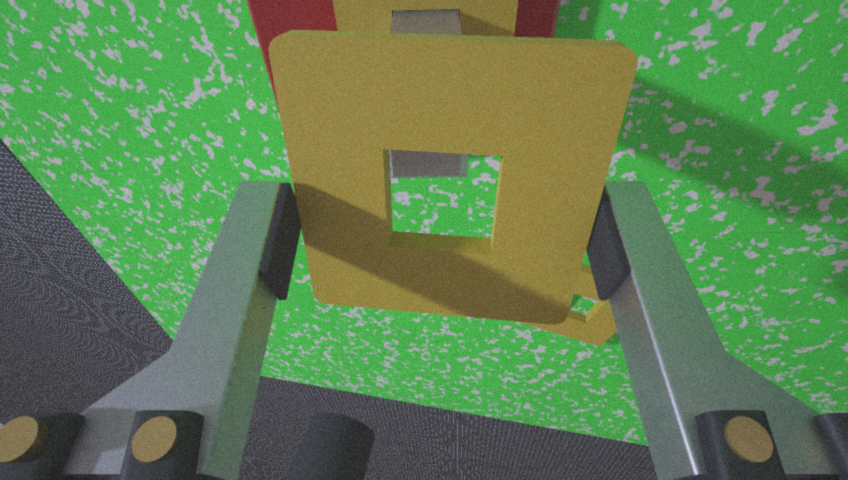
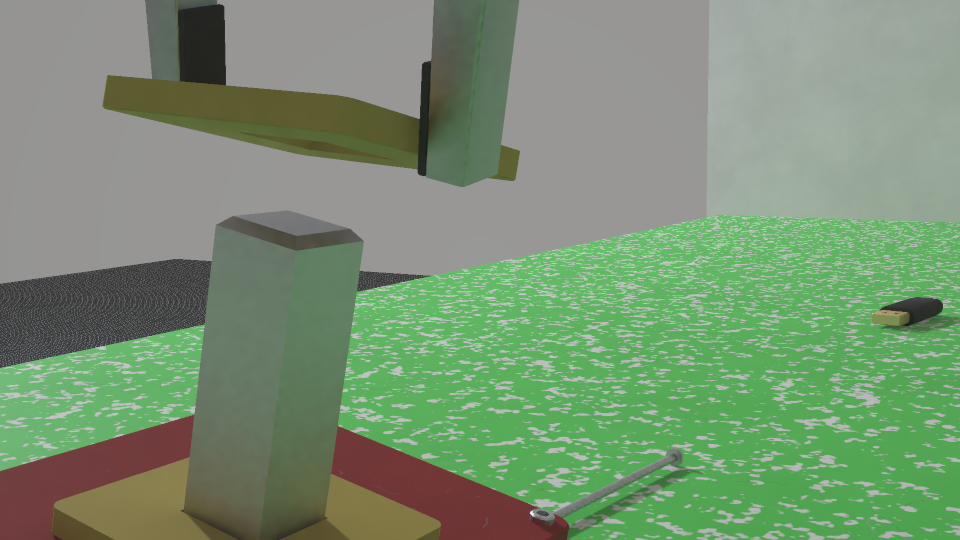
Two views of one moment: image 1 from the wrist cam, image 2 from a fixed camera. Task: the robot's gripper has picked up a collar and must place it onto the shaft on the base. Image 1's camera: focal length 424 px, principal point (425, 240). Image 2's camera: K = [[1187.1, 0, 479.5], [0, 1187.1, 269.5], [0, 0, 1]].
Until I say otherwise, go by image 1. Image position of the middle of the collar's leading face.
(443, 190)

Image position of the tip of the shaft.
(425, 147)

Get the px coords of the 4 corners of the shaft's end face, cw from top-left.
(387, 115), (462, 114), (459, 175), (393, 176)

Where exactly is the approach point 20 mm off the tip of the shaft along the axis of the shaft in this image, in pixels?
(425, 212)

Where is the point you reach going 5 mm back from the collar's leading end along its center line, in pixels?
(440, 204)

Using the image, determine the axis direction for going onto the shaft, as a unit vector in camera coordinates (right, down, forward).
[0.01, -0.71, 0.71]

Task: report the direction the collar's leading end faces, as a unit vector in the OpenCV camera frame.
[0.12, -0.57, 0.82]

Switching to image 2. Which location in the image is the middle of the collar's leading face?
(316, 146)

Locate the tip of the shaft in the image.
(292, 222)

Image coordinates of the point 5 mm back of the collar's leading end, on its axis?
(321, 116)

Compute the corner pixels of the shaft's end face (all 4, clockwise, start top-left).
(232, 215), (288, 210), (350, 228), (296, 235)

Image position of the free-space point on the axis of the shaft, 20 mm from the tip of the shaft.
(307, 107)

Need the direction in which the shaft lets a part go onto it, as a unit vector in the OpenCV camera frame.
[-0.16, 0.96, 0.22]

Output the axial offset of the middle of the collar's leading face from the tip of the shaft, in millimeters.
14.0 mm

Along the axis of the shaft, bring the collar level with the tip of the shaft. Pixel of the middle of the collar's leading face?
(306, 226)

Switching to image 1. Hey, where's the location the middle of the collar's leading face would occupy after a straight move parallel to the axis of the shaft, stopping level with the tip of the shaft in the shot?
(441, 147)

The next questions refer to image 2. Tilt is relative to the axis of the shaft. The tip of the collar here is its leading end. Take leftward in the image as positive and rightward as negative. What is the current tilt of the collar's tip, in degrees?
2°

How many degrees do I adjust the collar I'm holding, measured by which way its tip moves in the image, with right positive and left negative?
2°

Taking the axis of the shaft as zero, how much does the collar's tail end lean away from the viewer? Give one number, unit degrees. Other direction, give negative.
+12

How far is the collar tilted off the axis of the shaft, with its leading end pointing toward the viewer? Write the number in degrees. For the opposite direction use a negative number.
+12

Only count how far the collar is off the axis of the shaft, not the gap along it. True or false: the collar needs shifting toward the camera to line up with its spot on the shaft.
False

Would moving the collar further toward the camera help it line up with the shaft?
No

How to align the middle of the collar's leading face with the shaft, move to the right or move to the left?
left

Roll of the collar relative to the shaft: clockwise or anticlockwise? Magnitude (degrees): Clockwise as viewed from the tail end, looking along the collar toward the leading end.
clockwise, 2 degrees

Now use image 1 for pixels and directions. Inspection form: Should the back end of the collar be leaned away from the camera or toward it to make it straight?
The back end should be leaned 10° away from the camera.

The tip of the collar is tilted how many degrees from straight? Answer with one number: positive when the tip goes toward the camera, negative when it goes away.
-10°
